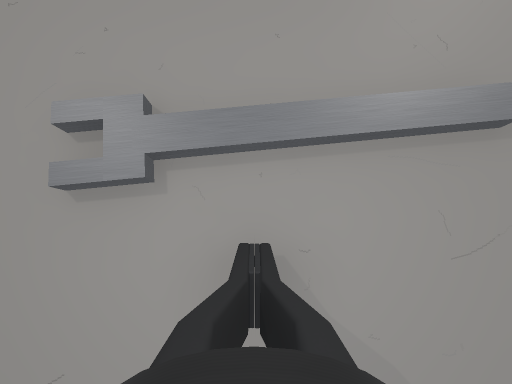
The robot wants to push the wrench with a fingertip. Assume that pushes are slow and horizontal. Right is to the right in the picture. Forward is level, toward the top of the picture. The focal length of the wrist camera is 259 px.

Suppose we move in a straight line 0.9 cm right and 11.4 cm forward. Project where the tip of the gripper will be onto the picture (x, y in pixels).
(271, 46)

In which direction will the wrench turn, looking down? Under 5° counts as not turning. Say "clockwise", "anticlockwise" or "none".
clockwise
